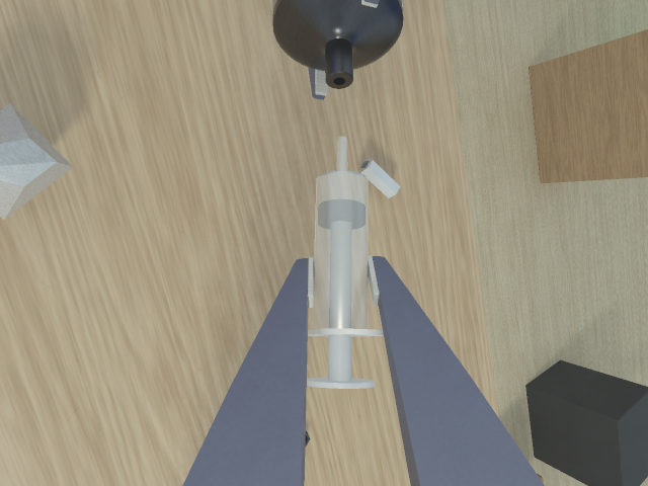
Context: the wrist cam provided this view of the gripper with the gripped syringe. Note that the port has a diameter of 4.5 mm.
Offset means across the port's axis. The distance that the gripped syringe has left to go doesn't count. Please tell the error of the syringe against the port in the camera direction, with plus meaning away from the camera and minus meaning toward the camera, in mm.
+1.8 mm
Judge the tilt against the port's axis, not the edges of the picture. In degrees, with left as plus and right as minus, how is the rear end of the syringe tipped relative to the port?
+2°
